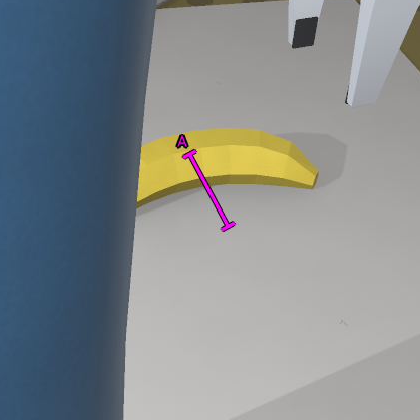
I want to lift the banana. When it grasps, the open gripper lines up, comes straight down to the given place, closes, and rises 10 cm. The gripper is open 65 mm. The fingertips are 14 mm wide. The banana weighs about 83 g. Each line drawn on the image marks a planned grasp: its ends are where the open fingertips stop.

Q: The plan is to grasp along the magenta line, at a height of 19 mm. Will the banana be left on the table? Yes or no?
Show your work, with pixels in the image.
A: Open fingertips: (189, 154) and (227, 226)
Way in: a finger hits the banana at (195, 136).
Answer: Yes
